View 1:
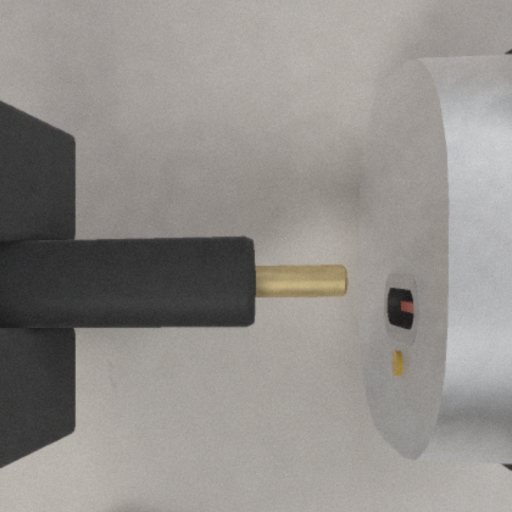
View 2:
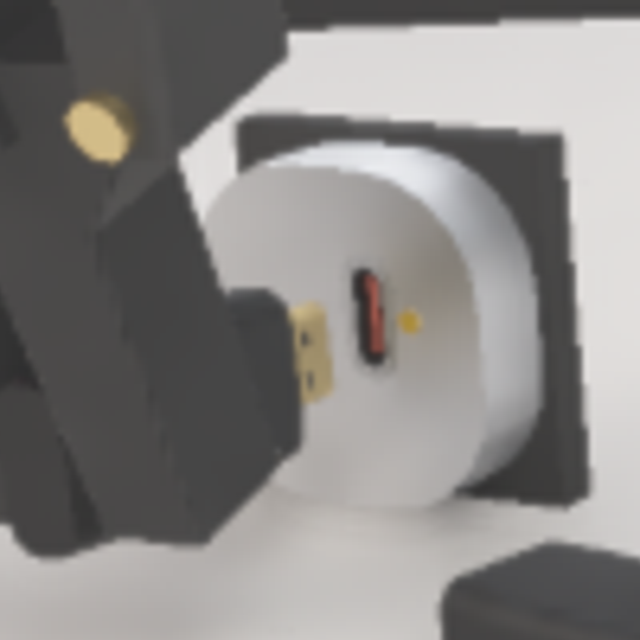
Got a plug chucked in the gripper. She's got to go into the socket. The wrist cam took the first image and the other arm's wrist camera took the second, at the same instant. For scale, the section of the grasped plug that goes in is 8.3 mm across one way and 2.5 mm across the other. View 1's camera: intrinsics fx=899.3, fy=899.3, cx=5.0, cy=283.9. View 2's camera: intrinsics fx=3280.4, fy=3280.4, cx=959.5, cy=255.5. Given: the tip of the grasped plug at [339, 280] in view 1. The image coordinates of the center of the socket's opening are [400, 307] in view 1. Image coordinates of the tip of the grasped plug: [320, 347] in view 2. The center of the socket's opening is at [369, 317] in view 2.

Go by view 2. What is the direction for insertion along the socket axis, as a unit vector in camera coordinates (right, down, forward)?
[0.46, -0.24, 0.85]
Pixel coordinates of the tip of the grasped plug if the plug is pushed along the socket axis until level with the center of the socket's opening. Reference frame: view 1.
[395, 280]
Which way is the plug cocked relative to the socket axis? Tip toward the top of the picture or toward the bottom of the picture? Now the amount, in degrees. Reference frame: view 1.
Up, 0.6 degrees
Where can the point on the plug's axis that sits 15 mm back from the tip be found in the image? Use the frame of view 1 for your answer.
[150, 282]
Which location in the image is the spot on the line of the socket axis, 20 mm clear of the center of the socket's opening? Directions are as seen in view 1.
[139, 306]
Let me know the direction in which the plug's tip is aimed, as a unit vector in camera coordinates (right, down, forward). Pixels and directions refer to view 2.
[0.45, -0.25, 0.85]
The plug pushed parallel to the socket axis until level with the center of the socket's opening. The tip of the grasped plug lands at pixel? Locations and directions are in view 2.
[351, 334]
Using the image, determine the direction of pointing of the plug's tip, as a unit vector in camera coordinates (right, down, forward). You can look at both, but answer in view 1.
[0.98, -0.01, -0.20]
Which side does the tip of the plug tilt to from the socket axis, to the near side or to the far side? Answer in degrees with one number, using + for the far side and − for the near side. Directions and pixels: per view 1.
-0.3
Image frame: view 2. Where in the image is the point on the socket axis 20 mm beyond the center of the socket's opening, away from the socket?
[213, 383]
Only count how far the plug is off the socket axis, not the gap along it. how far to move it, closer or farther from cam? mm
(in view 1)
closer, 1.6 mm
